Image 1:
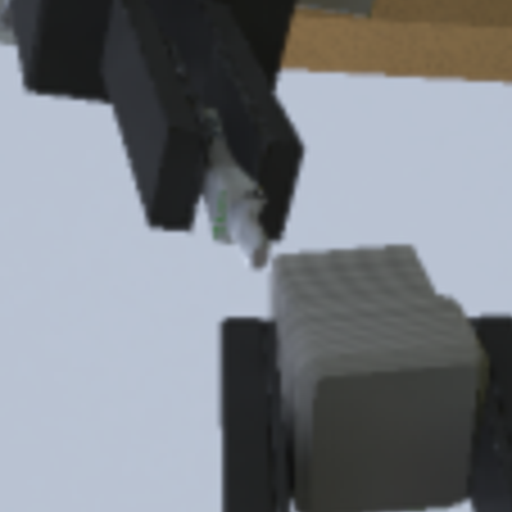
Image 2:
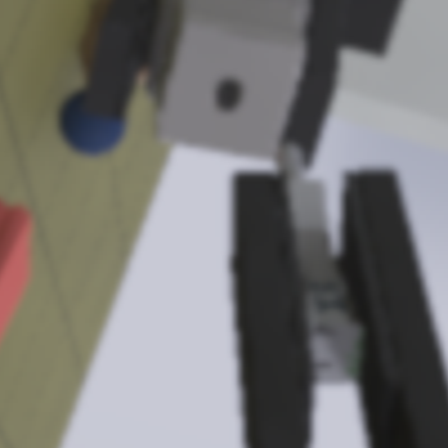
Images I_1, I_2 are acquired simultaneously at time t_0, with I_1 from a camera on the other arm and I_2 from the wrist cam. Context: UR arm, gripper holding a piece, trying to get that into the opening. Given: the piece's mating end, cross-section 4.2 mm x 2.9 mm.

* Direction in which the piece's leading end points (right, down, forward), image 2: [-0.03, -0.57, 0.82]
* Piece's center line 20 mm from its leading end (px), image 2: (309, 251)

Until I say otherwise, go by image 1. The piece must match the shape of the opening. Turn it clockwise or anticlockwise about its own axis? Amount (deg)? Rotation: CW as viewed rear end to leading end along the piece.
Hard to tell from this view: somewhere between 39° clockwise and 6° clockwise. I'd look again from closer, or from another side.
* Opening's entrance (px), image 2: (228, 95)
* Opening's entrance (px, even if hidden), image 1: (339, 314)
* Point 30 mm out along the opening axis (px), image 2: (237, 219)
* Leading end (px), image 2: (286, 154)

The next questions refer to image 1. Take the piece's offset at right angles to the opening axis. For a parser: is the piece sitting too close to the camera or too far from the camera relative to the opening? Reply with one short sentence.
It is too close to the camera.

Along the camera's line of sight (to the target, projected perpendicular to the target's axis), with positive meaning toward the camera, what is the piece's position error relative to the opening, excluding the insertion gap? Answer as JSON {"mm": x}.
{"mm": 2}
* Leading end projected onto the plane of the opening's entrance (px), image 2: (279, 103)

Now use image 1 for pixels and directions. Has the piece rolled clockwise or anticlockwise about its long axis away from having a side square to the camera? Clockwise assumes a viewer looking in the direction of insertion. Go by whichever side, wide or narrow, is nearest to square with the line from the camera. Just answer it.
Anticlockwise
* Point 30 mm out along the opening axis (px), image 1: (289, 190)
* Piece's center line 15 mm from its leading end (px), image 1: (231, 203)
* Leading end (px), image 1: (260, 257)

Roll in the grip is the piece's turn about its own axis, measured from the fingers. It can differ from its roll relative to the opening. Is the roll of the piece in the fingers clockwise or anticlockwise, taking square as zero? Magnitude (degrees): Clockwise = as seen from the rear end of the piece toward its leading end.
Can't tell exactly from this view: probably between 18° clockwise and 15° anticlockwise. I'd look again from closer, or from another side.

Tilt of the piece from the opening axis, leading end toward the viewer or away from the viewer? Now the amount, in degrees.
1° toward
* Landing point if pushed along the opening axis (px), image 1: (280, 317)

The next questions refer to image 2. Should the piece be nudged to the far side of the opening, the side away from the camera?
No

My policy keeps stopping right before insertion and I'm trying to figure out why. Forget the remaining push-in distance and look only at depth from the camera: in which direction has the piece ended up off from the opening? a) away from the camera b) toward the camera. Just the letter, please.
a
